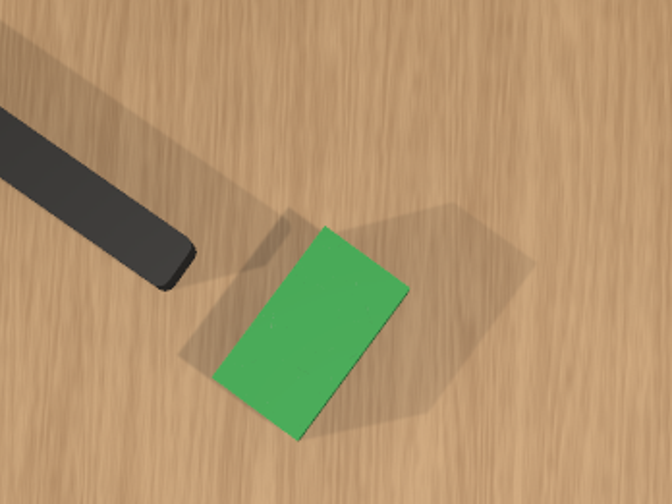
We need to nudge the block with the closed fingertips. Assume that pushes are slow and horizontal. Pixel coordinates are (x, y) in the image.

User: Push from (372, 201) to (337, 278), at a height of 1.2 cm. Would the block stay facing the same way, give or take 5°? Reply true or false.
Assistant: true
